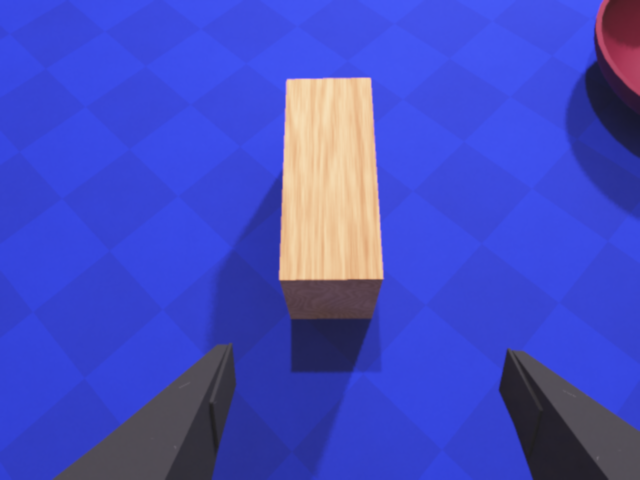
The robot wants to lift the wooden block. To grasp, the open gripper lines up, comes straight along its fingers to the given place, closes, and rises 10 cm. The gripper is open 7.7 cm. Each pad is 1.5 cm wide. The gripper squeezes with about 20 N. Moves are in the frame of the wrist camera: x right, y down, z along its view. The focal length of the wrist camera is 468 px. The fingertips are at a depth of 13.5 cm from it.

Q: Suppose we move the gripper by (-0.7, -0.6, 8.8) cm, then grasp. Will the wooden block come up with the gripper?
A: Yes

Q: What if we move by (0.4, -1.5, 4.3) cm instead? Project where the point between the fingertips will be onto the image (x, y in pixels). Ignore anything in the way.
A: (366, 295)

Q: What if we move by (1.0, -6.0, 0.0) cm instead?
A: (402, 157)

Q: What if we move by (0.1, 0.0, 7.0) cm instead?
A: (353, 323)

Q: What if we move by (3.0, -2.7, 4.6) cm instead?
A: (433, 263)
